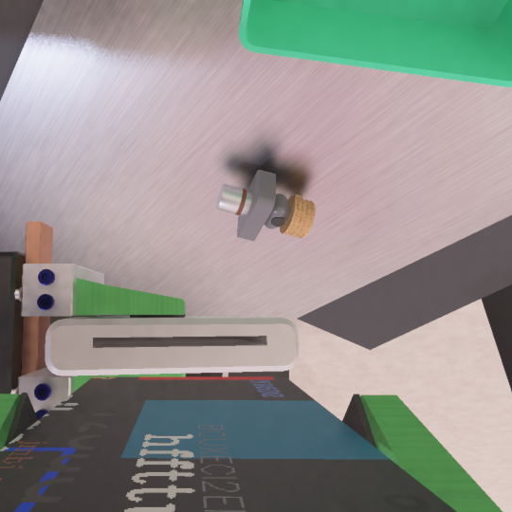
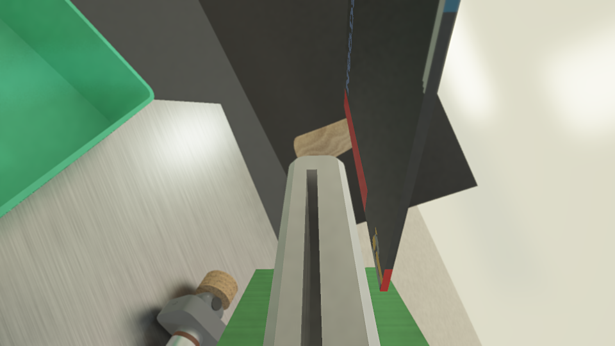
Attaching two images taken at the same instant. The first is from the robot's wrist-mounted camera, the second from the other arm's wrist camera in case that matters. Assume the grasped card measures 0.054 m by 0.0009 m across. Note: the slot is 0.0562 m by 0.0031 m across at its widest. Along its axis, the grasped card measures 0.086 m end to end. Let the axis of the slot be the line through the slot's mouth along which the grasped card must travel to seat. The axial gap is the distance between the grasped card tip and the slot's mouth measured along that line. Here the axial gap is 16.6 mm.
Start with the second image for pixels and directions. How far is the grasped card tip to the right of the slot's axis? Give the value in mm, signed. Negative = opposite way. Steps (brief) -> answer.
Tip at (356, 160), slot at (311, 229)
Gap along the axis ≈ 16.6 mm
Pushed straight in, it lands at (353, 230)
Its miss has a component of 42.2 px right
Scale that way ≈ 4.66 px/mm
Offset = 42.2 / 4.66 = 9.1 mm
So: 9.1
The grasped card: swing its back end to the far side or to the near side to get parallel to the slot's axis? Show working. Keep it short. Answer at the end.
If it were straight, the grasped card would be seen about 64° from end-on
It's seen about 55° from end-on
Its back end leans 64 - 55 = 9° to the near side, so its tip points to the far side
So: far side
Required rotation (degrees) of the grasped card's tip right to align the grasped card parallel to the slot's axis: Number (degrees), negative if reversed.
2
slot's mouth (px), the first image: (182, 341)
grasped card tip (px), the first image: (189, 378)
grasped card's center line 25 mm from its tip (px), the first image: (189, 397)
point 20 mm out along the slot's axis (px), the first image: (193, 346)
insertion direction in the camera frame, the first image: [-0.15, 0.12, 0.98]
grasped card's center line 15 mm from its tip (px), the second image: (364, 83)
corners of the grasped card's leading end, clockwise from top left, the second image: (343, 102), (346, 102), (385, 282), (377, 282)
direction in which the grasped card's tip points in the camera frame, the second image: [0.02, 0.79, 0.61]
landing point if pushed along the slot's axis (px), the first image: (180, 370)
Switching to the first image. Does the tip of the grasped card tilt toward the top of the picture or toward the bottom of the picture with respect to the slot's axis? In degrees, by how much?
1 deg up
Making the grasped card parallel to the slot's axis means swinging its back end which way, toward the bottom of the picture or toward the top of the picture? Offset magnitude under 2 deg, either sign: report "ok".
ok
